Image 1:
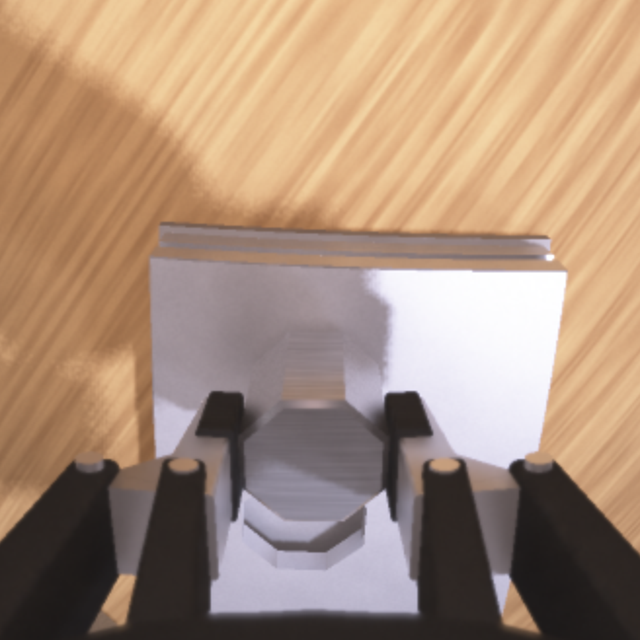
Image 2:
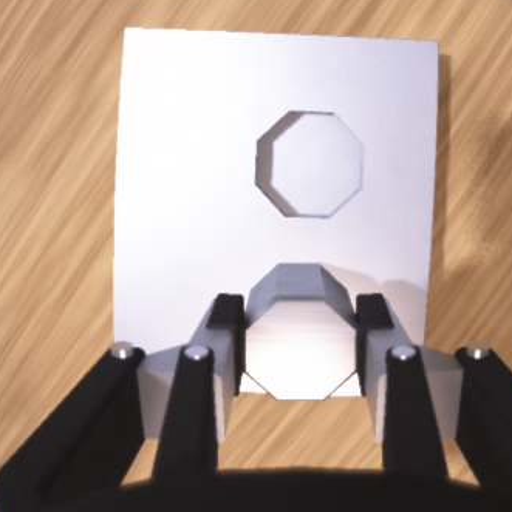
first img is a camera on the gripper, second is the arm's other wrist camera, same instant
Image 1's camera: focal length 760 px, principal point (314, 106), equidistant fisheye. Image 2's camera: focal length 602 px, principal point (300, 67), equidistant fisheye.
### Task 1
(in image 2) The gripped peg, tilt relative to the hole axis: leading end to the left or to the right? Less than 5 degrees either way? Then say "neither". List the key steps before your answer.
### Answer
Leading end at (298, 307)
30 mm back along its center line: (300, 343)
If it were straight, that would be at (298, 340)
The difference has a component of 2.0 px to the right
At about 4.15 px/mm, that's 2.0 / 4.15 = 0.5 mm
Its back end leans asin(0.5 / 30) = 1° that way, so its leading end points to the left
Final answer: neither

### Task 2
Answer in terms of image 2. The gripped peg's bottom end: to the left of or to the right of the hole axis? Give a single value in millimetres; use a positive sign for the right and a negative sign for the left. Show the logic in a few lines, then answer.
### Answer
Leading end at (298, 307), hole at (309, 164)
Gap along the axis ≈ 0.5 mm
Pushed straight in, it lands at (298, 306)
Its miss has a component of 10.9 px to the left
Scale that way ≈ 3.49 px/mm
Offset = 10.9 / 3.49 = 3.1 mm
Final answer: -3.1

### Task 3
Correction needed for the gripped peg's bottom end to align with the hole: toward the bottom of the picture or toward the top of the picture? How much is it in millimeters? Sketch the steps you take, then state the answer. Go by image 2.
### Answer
Leading end at (298, 307), hole at (309, 164)
Gap along the axis ≈ 0.5 mm
Pushed straight in, it lands at (298, 306)
Its miss has a component of 142.8 px toward the bottom of the picture
Scale that way ≈ 3.39 px/mm
Offset = 142.8 / 3.39 = 42.1 mm
Final answer: up, 42.1 mm

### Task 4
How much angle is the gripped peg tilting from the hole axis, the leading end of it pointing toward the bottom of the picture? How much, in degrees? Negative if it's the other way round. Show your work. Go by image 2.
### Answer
Leading end at (298, 307)
30 mm back along its center line: (300, 343)
If it were straight, that would be at (298, 340)
The difference has a component of 2.7 px toward the bottom of the picture
At about 3.76 px/mm, that's 2.7 / 3.76 = 0.7 mm
Its back end leans asin(0.7 / 30) = 1° that way, so its leading end points toward the top of the picture
Final answer: -1

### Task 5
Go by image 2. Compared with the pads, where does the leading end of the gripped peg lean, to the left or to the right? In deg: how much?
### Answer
left, 1 degree

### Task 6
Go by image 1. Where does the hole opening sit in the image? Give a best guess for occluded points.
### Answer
(303, 526)

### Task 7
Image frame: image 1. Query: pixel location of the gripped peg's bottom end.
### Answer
(316, 384)

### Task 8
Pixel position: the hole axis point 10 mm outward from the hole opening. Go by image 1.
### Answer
(303, 550)

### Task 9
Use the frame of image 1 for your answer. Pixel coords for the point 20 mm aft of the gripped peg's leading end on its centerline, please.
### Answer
(314, 427)

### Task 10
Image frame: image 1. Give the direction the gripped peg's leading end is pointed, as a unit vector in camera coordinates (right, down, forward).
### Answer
[0.02, -0.09, 1.00]

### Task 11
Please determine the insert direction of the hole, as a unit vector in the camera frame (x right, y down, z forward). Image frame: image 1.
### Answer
[0.00, -0.12, 0.99]

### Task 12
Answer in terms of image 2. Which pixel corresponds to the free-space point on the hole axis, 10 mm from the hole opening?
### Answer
(309, 166)

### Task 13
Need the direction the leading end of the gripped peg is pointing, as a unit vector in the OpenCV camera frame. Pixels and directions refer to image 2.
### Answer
[-0.02, 0.09, 1.00]

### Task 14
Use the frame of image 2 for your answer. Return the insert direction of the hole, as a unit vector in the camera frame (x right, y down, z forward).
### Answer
[0.00, 0.12, 0.99]

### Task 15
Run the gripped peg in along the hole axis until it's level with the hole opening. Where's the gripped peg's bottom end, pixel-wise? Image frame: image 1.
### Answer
(316, 383)

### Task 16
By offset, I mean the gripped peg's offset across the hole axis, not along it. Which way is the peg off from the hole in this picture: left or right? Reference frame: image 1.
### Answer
right

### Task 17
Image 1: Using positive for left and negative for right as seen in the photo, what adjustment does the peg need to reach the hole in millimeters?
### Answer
+2.7 mm
